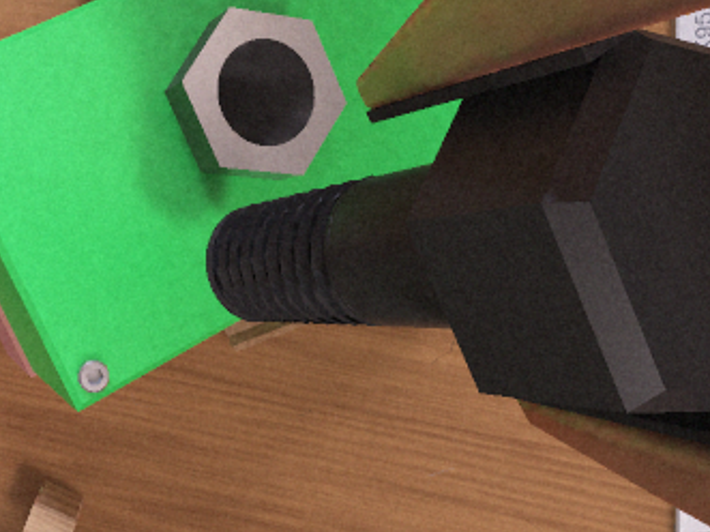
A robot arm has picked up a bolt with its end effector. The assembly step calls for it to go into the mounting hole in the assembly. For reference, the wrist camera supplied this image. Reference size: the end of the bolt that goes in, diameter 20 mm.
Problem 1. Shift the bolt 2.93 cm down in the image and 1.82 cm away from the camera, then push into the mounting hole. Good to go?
Not yet. That move goes the wrong way. Tilt the bolt's back end 2° down in the image and 7° toward the camera, pivoting on its leading end. Move the bolt 2.93 cm up in the image and 1.82 cm away from the camera. Then guide it straight in.

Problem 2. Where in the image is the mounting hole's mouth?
(266, 92)

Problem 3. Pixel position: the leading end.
(253, 263)

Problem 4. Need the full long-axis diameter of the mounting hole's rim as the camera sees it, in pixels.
109 px

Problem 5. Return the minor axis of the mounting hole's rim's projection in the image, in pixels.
96 px

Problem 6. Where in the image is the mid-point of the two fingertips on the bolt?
(459, 245)

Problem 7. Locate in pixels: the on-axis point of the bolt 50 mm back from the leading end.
(544, 235)

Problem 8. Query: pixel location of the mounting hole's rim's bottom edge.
(278, 145)

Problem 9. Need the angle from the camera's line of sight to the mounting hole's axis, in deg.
32°

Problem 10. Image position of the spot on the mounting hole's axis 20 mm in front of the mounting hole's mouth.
(328, 64)

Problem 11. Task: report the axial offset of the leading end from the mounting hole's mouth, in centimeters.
1.50 cm
